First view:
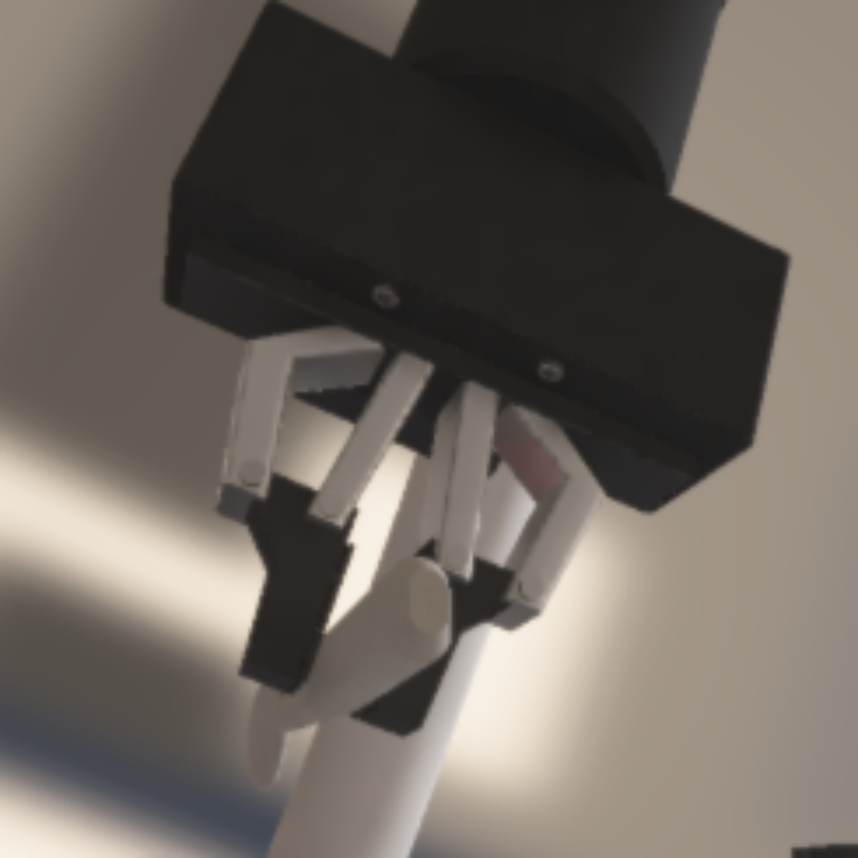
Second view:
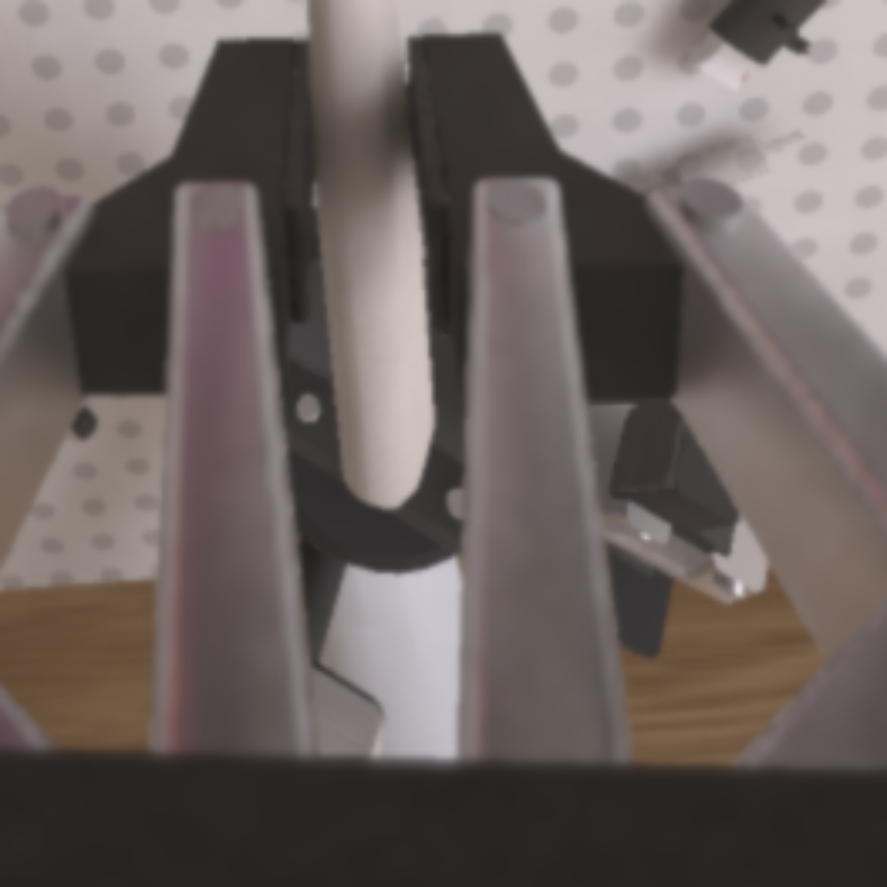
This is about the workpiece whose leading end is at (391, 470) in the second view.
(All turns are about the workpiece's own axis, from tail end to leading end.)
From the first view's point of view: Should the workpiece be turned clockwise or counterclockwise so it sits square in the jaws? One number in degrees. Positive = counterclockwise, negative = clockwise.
-19
